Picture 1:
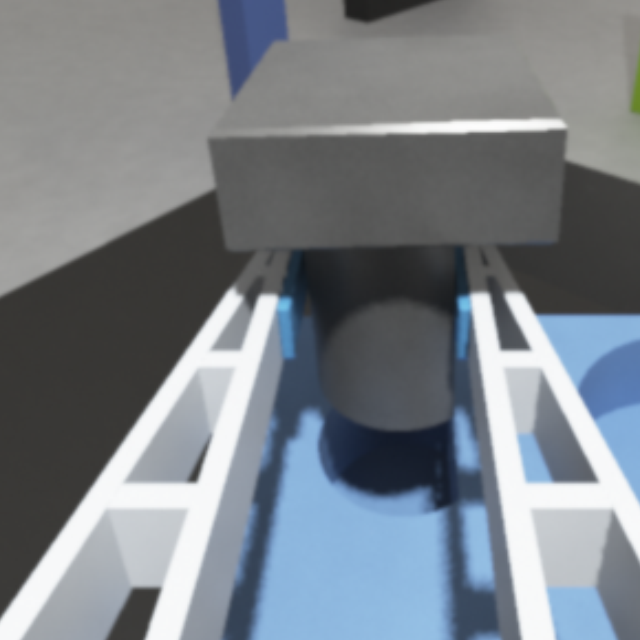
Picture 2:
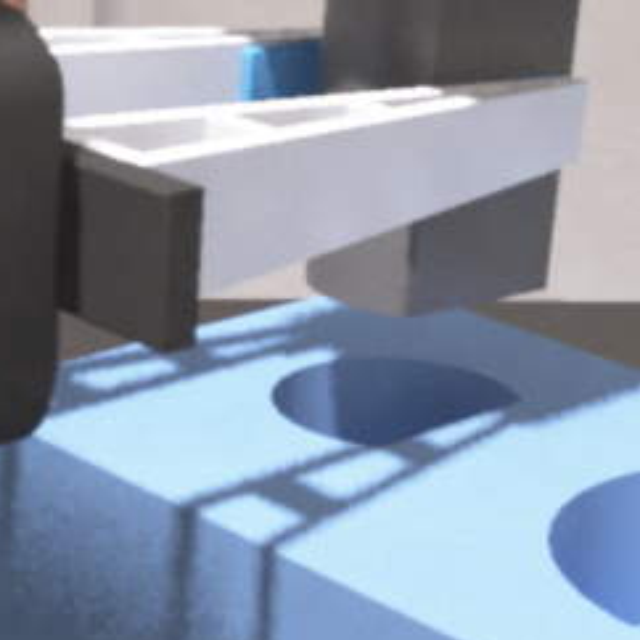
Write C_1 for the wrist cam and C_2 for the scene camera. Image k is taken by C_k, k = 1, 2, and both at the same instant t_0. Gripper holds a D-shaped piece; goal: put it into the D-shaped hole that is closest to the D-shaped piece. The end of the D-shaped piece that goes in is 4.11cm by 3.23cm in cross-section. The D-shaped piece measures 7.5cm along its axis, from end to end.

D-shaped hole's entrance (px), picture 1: (403, 437)
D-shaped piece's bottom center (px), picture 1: (402, 365)
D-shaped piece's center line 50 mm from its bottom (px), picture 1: (394, 184)
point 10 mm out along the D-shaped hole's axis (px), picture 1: (403, 409)
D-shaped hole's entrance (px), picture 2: (398, 401)
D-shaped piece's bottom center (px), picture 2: (428, 286)
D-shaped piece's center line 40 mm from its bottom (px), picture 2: (451, 39)
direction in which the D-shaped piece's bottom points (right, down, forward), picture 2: [-0.07, 0.91, 0.41]
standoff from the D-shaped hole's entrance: 18.9 mm
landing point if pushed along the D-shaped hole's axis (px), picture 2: (419, 393)
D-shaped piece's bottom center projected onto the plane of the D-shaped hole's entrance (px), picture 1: (402, 419)
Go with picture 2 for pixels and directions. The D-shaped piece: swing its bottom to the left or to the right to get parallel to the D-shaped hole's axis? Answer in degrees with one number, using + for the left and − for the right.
-1
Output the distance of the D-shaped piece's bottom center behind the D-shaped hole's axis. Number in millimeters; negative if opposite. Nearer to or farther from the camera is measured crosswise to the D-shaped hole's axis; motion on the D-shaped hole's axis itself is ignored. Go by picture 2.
4.5
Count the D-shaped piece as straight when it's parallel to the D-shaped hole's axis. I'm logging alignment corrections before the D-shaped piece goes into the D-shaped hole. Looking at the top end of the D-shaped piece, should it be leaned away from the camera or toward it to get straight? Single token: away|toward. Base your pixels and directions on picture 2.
toward
